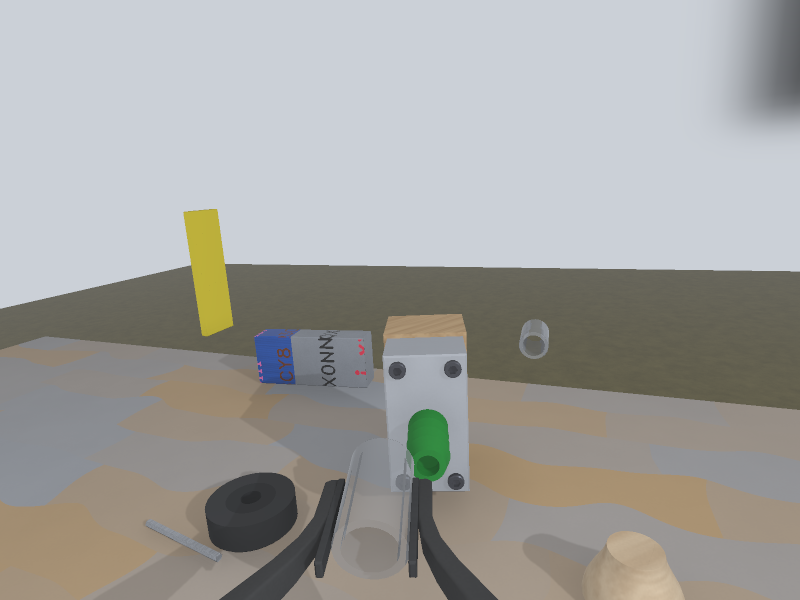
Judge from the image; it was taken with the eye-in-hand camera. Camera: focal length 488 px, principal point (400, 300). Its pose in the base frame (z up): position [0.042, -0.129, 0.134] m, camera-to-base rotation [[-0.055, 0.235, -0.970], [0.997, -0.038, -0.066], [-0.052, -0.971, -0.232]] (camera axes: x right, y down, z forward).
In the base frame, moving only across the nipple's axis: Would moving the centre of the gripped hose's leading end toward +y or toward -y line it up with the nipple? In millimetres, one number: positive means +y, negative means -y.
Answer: 15.1
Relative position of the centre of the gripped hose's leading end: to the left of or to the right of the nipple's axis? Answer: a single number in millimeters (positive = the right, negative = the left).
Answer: -15.3
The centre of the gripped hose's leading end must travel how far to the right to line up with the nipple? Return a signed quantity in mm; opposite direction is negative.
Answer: 15.3
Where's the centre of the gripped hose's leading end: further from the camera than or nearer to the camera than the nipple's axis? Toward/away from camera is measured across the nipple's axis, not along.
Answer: Nearer
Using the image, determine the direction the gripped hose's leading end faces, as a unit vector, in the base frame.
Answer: [-0.99, 0.01, 0.12]
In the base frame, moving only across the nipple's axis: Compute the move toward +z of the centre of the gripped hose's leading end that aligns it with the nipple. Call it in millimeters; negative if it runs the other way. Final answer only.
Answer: -2.7
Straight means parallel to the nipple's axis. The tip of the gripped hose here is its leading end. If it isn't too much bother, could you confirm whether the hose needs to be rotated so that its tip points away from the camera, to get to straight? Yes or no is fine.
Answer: Yes
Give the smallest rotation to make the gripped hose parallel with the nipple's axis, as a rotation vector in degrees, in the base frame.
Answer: [0, -7, 1]
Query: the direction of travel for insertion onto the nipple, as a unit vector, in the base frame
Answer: [-1.00, 0.00, 0.00]
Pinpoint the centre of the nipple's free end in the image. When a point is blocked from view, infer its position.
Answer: (428, 466)
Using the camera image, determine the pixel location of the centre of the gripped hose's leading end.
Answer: (382, 463)
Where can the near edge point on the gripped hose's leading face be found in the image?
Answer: (384, 437)
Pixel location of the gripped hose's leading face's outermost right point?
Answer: (414, 466)
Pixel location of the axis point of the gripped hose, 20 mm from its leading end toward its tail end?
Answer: (376, 508)
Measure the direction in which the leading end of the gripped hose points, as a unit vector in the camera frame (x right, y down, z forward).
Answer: [0.06, -0.35, 0.93]
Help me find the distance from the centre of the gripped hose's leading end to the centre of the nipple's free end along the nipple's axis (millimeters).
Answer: 2.5
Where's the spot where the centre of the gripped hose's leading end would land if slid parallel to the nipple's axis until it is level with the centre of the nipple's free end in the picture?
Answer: (383, 459)
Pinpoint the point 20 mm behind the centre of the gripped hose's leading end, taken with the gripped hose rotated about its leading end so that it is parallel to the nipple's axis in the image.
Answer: (376, 501)
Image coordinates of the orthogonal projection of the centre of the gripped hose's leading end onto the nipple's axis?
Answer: (428, 470)
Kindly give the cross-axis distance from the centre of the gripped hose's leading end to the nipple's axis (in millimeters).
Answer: 15.4
